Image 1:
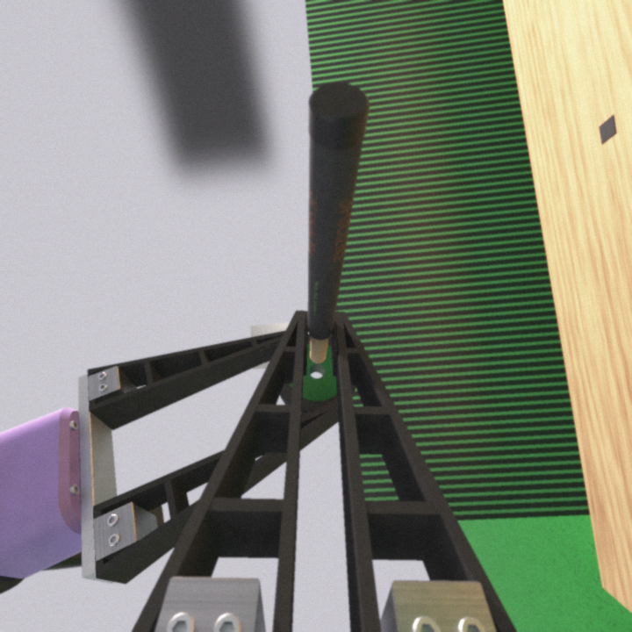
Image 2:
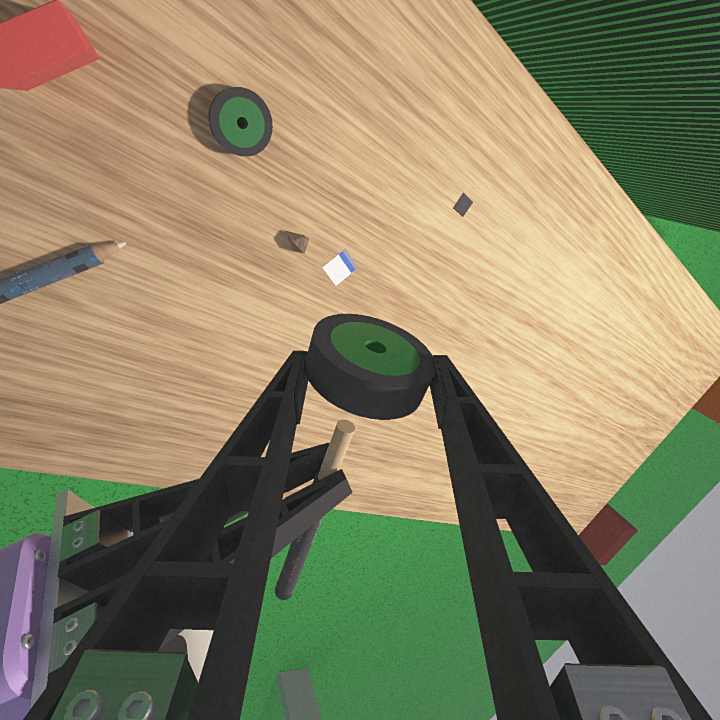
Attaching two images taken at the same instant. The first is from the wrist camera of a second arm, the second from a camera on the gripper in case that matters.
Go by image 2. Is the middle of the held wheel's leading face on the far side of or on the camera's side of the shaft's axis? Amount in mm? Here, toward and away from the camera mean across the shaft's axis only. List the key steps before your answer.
Image 2: leading end at (363, 378), shaft at (346, 426)
Image 1: leading end at (316, 371), shaft at (318, 355)
Let g be the gap along the axis, d the offset away from image 2's camera, and s the offset to the right in image 2
s ≈ 0.0 mm
In image 2 it looks 19.9 mm out along the axis: 0.76 g + 0.65 d = 19.9
In image 1 it looks 8.8 mm out along the axis: 0.34 g - 0.62 d - 0.71 s = 8.8
Solving: g = 26.1 mm, d = 0.1 mm
Answer: 0.1 mm to the far side

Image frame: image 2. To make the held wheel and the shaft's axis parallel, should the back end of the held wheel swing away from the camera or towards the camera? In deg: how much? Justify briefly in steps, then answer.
If it were straight, the held wheel would be seen about 57° from end-on
It's seen about 56° from end-on
Its back end leans 57 - 56 = 1° towards the camera, so its leading end points away from the camera
Answer: 1 deg away
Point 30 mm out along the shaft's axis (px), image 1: (316, 373)
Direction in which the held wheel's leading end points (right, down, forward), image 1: [0.02, -0.44, -0.90]
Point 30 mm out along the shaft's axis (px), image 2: (366, 370)
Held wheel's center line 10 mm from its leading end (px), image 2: (371, 358)
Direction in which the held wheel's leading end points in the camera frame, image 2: [-0.29, 0.80, 0.52]
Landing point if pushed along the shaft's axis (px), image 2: (346, 425)
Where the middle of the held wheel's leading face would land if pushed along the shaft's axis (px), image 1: (318, 355)
